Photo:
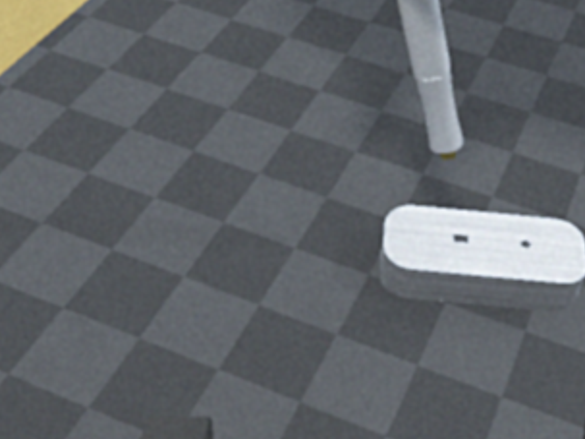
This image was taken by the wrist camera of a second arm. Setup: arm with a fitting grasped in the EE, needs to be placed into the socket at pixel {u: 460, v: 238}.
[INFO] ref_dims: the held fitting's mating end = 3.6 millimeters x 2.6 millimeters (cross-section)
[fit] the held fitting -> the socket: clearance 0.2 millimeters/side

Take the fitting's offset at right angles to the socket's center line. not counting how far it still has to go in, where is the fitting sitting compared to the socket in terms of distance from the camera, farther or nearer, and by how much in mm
farther, 3.2 mm
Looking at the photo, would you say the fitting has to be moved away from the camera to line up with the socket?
No
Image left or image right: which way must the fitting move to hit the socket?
Image right
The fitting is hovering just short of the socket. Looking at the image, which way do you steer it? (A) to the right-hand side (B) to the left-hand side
A
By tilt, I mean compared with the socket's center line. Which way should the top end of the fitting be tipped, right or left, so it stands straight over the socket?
It should be tipped right.
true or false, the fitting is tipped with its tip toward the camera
false
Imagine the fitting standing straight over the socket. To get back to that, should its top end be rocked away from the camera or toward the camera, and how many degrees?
Away from the camera, 5 degrees.
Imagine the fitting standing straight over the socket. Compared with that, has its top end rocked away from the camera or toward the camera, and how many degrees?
Toward the camera, 5 degrees.
